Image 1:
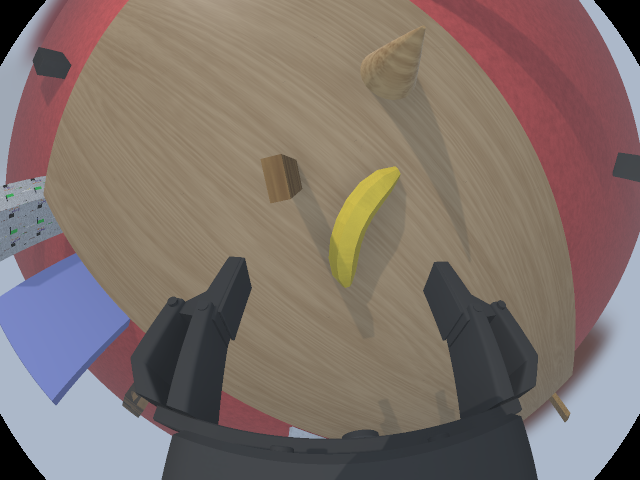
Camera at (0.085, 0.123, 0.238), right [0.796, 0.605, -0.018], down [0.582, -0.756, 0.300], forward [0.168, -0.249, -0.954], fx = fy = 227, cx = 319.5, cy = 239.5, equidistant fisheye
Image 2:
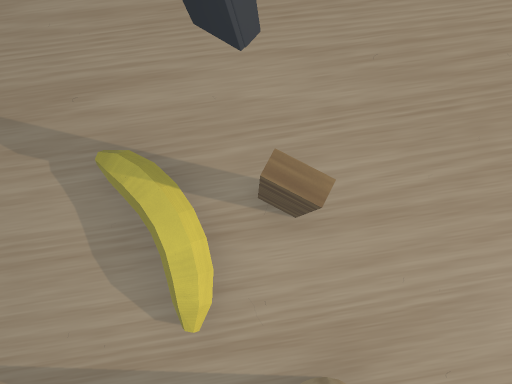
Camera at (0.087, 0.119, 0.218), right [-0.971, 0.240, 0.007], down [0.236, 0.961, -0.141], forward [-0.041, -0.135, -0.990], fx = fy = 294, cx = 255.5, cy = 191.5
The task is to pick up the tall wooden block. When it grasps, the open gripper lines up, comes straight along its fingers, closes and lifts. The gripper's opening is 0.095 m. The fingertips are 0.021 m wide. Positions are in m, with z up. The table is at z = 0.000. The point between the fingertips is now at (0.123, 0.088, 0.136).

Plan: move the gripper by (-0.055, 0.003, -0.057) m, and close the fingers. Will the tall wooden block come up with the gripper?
Yes.
